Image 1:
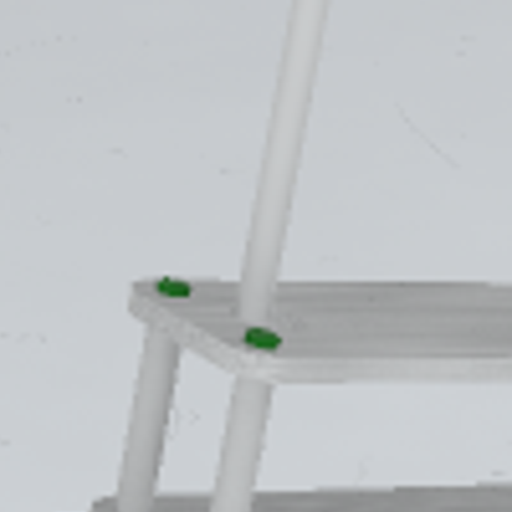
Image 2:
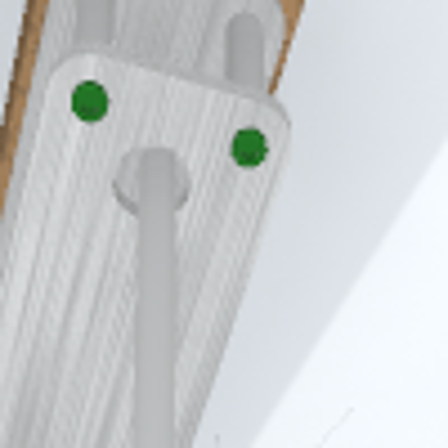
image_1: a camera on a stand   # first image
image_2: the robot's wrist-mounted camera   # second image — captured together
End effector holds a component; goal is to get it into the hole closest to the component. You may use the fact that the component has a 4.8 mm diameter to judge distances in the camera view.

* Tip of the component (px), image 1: x=251, y=315
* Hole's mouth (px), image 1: x=268, y=318
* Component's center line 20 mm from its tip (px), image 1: x=280, y=165
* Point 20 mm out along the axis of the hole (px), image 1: x=296, y=168
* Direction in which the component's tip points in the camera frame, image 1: [-0.17, 0.98, 0.13]
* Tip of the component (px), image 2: x=157, y=165
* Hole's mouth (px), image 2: x=152, y=183
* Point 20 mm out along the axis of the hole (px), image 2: x=150, y=269
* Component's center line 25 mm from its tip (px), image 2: x=156, y=275
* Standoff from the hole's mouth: 0.3 mm
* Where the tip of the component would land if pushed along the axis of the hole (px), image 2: x=157, y=164
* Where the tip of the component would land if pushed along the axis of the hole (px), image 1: x=251, y=318
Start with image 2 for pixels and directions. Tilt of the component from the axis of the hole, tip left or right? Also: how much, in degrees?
0°
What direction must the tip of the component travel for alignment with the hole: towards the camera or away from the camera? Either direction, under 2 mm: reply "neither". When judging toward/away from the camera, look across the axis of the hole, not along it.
Away
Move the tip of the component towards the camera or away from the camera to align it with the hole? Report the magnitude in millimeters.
2.5 mm away
